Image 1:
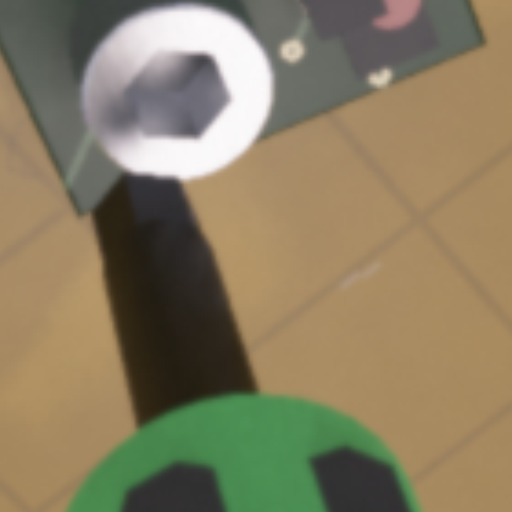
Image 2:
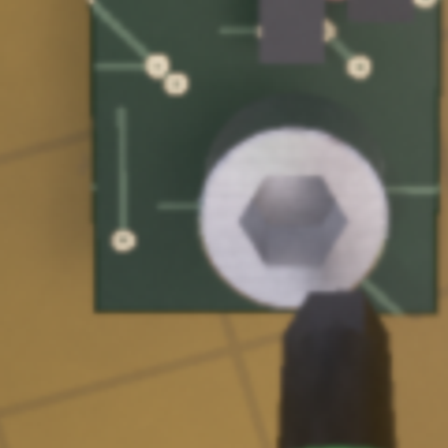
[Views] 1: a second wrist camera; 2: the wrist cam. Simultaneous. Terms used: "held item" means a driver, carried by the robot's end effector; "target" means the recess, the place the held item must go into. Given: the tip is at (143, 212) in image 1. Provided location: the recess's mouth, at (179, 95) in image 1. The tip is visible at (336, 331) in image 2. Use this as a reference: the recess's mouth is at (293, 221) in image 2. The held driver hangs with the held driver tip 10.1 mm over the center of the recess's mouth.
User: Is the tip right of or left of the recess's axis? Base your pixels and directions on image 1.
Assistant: Left
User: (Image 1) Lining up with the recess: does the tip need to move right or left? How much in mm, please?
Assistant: 5.7 mm right
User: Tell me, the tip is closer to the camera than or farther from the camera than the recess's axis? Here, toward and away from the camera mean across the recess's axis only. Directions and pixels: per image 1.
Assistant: Farther
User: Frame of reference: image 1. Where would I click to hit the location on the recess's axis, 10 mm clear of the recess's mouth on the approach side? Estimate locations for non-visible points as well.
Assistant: (196, 145)
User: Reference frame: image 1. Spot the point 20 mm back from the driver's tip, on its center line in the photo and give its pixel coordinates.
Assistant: (177, 333)
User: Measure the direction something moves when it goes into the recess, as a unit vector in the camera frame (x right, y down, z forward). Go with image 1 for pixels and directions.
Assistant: [-0.23, -0.35, 0.91]
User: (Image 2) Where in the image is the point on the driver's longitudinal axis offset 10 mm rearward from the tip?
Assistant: (336, 379)
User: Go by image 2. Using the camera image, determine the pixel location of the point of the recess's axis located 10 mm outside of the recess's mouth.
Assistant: (291, 261)
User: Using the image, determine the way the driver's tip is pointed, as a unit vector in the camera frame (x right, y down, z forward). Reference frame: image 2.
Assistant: [0.00, -0.21, 0.98]
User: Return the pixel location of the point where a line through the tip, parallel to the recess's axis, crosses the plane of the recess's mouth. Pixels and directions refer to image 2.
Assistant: (335, 287)
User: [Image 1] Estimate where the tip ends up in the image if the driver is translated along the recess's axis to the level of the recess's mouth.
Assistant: (129, 159)
